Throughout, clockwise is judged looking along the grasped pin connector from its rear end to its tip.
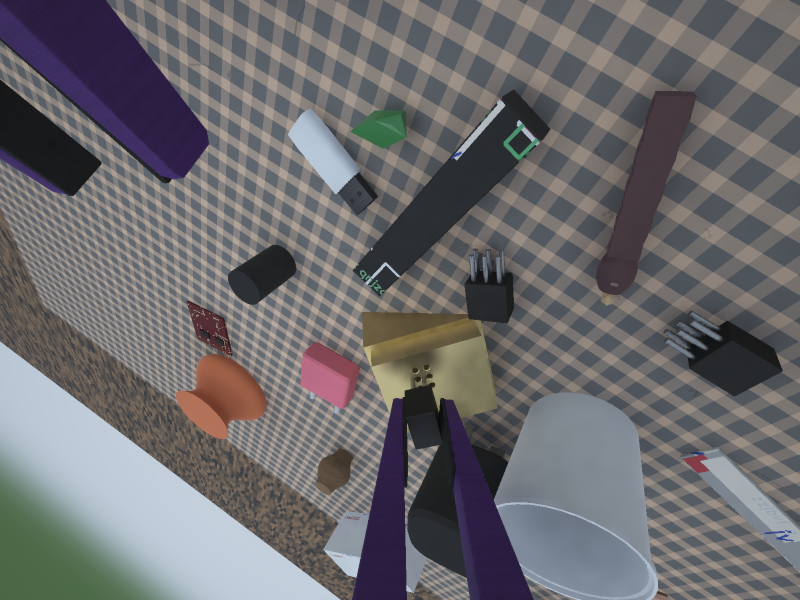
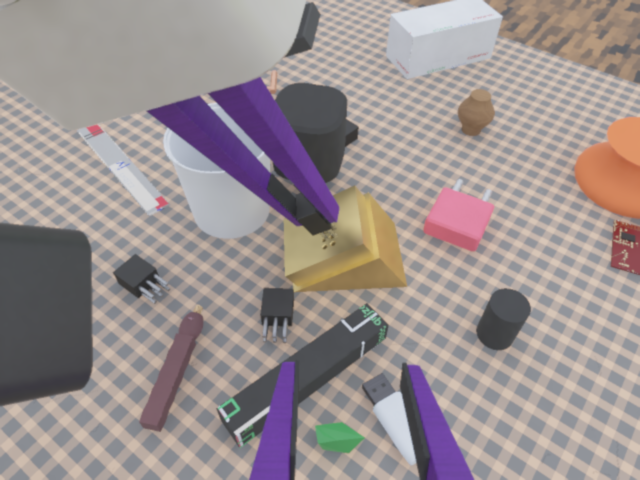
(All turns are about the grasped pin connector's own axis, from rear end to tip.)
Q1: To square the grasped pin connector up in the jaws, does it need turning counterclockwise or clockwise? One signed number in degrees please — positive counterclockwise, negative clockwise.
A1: -16

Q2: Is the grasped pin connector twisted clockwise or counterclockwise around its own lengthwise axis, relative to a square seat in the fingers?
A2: counterclockwise
